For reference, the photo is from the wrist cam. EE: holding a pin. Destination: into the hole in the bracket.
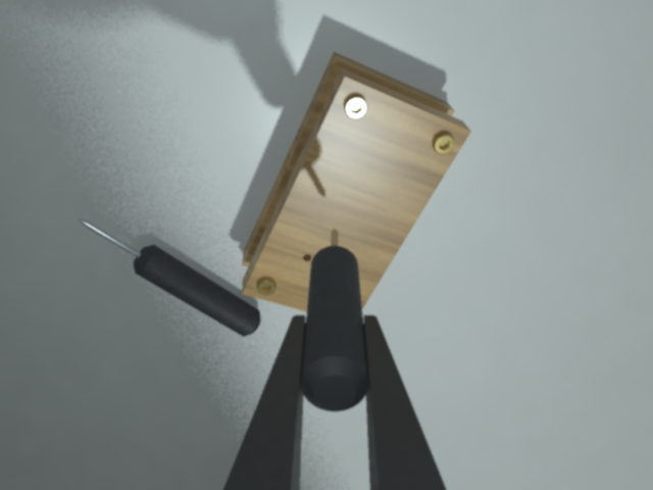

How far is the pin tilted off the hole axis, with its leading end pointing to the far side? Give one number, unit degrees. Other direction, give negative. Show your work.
If it were straight, the pin would be seen about 33° from end-on
It's seen about 22° from end-on
Its tail end leans 33 - 22 = 11° to the near side, so its leading end points to the far side
So: +11

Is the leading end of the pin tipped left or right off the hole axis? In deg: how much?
5° right

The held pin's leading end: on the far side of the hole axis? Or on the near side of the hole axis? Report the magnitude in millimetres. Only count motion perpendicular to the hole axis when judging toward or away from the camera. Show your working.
Leading end at (334, 228), hole at (307, 257)
Gap along the axis ≈ 10.1 mm
Pushed straight in, it lands at (329, 209)
Its miss has a component of 43.7 px to the near side
Scale that way ≈ 3.02 px/mm
Offset = 43.7 / 3.02 = 14.5 mm
So: 14.5 mm to the near side
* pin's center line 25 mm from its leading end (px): (334, 272)
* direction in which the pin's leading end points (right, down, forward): [0.01, -0.40, 0.92]
